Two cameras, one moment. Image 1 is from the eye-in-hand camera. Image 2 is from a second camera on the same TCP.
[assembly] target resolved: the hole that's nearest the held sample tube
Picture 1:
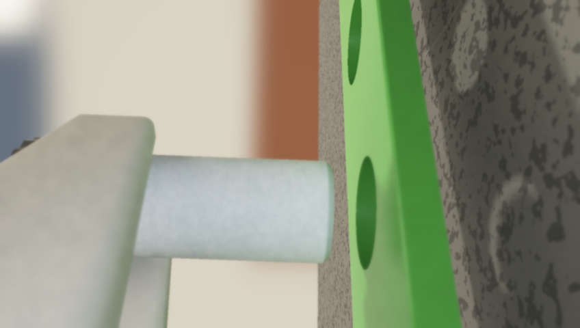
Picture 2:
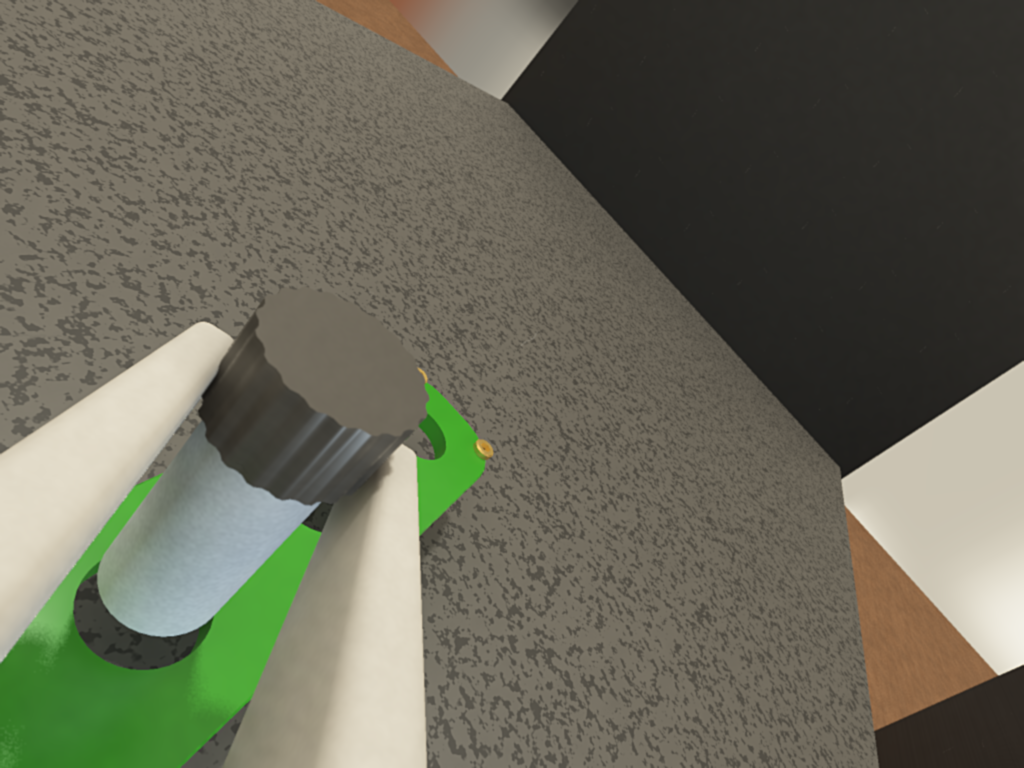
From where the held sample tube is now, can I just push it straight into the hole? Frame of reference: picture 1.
Yes. It's lined up and straight, so guide it straight in.
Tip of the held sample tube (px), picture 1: (328, 211)
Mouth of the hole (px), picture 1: (364, 212)
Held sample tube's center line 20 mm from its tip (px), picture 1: (219, 207)
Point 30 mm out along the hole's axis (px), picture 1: (200, 205)
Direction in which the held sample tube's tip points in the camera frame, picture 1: [1.00, 0.04, 0.01]
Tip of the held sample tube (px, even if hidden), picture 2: (163, 580)
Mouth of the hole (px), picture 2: (148, 604)
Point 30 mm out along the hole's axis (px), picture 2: (236, 501)
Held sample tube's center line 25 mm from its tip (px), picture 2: (238, 491)
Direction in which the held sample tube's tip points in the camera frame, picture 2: [-0.65, 0.63, 0.42]
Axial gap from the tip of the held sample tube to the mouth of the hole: 7 mm
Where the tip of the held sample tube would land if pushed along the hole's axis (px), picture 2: (146, 601)
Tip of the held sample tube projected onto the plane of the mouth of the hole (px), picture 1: (364, 213)
